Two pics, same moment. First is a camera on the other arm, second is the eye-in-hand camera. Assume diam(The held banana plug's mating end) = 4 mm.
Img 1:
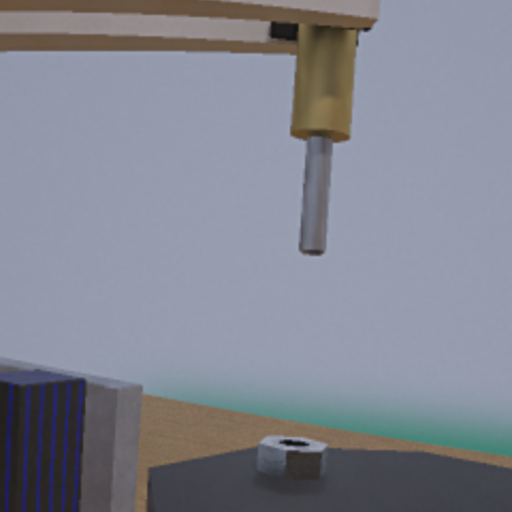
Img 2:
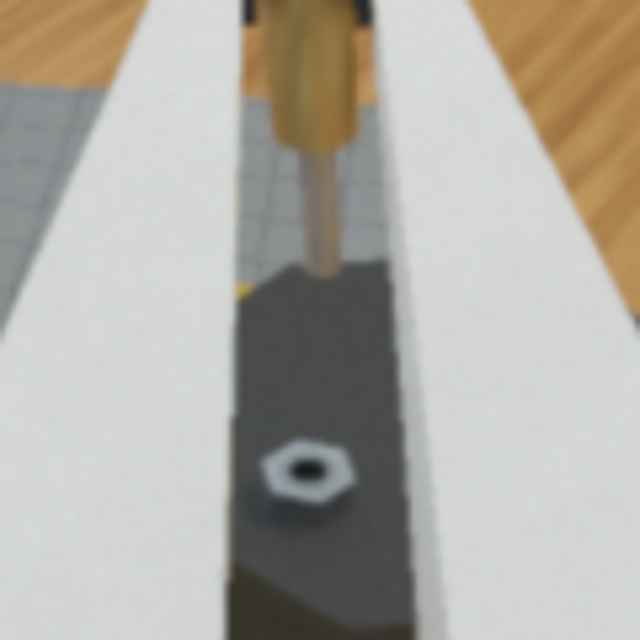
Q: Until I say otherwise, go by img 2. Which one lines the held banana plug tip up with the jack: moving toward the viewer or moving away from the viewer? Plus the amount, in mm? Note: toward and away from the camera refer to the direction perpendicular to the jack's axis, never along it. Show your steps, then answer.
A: Img 2: bottom at [324, 271], jack at [308, 470]
Img 1: bottom at [311, 254], jack at [293, 443]
Let g be the gap along the axis, d the offset away from img 2's camera, and s the offset to the right in img 2
s ≈ 0.8 mm
In img 2 it looks 21.5 mm out along the axis: 0.76 g + 0.65 d = 21.5
In img 1 it looks 0.0 mm across the axis (right is positive): 1.0 d + 0.1 s = 0.0
Solving: g = 28.4 mm, d = -0.1 mm
=> Away, 0.1 mm
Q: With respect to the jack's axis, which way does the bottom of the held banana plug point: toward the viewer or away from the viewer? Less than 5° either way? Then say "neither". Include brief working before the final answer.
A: If it were straight, the held banana plug would be seen about 55° from end-on
It's seen about 54° from end-on
Its tail end leans 55 - 54 = 1° toward the viewer, so its bottom points away from the viewer
=> neither
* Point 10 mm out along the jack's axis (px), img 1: [299, 378]
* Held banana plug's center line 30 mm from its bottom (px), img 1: [325, 60]
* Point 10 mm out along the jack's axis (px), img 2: [311, 404]
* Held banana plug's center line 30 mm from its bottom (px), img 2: [309, 27]
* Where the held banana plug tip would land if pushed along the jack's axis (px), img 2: [315, 471]
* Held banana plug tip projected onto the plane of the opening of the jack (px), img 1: [294, 444]
